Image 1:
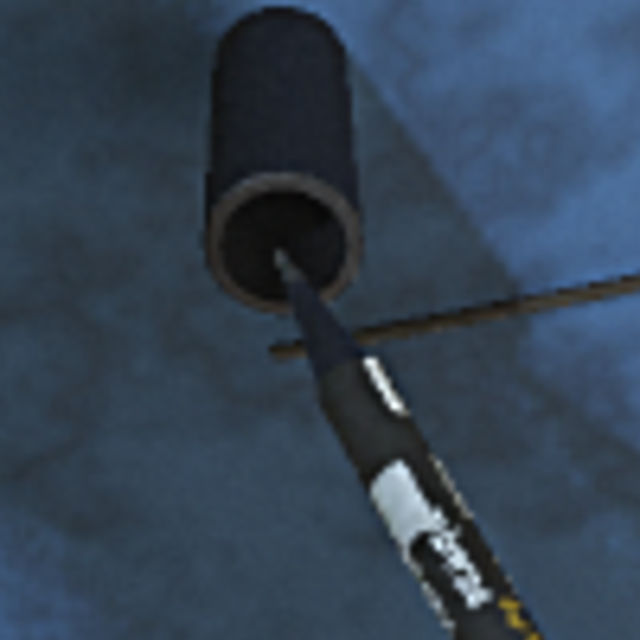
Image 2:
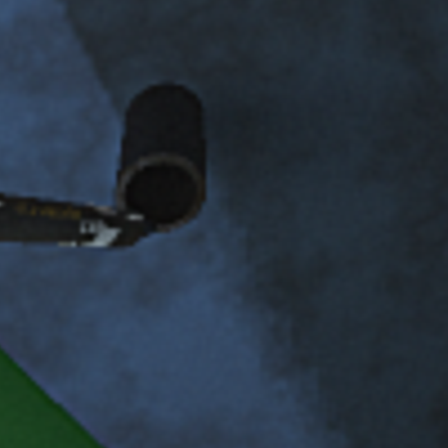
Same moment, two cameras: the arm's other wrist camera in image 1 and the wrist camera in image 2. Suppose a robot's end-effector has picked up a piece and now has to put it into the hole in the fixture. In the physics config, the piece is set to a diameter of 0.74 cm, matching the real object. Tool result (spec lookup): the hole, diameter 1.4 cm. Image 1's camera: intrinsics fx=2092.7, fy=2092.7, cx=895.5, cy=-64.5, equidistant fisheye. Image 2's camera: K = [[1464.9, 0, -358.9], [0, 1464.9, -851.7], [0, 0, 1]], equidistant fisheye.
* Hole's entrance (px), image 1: [283, 247]
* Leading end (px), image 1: [278, 253]
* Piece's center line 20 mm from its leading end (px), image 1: [358, 399]
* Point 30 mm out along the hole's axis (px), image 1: [287, 397]
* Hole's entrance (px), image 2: [160, 194]
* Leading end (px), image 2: [157, 230]
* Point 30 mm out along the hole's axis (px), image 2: [156, 255]
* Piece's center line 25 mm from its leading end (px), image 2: [109, 227]
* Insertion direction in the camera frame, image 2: [0.34, 0.32, 0.88]
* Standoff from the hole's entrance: 9 mm
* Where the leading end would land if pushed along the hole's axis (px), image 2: [158, 213]
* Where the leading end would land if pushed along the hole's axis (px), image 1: [278, 213]

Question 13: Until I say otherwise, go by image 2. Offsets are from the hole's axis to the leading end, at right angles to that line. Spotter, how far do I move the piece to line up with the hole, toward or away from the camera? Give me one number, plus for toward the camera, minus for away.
+4 mm

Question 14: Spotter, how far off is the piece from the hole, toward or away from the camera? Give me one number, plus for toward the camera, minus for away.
-4 mm

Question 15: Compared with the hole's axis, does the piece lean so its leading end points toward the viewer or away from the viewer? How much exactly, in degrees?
25° away

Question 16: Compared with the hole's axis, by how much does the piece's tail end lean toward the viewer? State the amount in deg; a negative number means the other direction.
25

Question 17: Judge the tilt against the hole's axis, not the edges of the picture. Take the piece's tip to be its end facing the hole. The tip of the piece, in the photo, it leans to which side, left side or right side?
right

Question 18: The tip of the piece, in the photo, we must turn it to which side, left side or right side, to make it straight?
left

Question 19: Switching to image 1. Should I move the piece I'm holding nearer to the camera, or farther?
I should move it farther.

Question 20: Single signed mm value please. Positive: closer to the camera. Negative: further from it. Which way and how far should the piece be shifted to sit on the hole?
-4

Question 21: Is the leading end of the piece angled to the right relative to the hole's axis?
No
